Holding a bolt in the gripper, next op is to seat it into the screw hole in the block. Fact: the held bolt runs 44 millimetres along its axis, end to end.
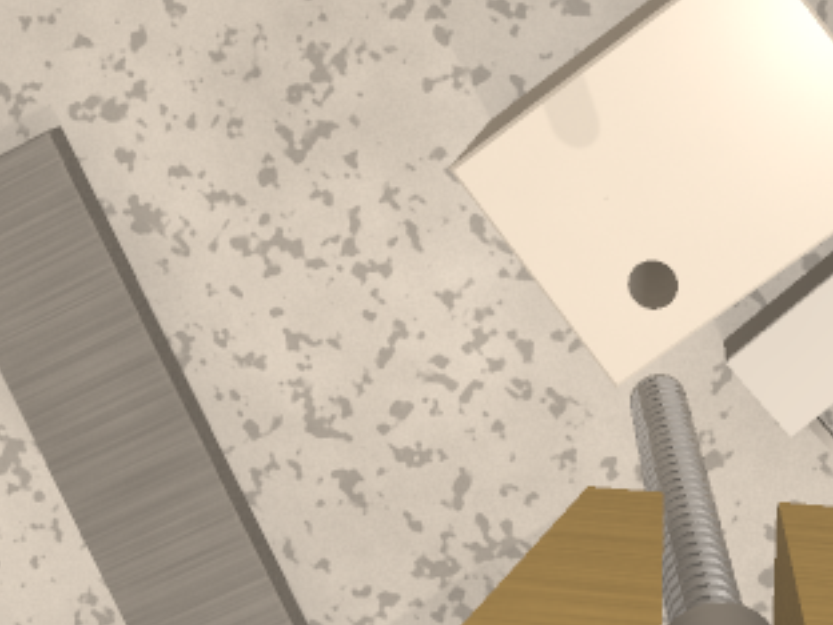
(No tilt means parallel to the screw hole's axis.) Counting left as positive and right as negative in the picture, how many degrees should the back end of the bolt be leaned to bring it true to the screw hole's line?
10°
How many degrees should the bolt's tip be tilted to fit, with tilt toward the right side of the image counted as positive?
10°
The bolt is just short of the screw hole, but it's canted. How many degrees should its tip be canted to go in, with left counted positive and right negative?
-10°
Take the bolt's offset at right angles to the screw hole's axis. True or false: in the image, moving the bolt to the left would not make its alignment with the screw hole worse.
True
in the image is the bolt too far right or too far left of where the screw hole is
too far right
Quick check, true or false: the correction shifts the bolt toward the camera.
True
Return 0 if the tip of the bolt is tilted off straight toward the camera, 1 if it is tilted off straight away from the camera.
0
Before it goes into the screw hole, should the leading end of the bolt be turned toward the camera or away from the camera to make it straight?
away
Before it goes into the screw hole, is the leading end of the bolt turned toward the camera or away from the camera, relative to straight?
toward
